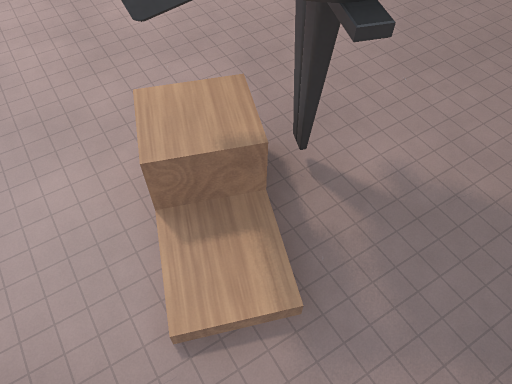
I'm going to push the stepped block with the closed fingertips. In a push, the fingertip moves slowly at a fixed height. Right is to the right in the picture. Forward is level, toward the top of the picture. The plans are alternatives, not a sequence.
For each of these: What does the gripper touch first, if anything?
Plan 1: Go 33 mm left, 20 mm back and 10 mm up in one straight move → The stepped block
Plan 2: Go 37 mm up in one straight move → Nothing
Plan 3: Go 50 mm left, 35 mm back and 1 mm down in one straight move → The stepped block
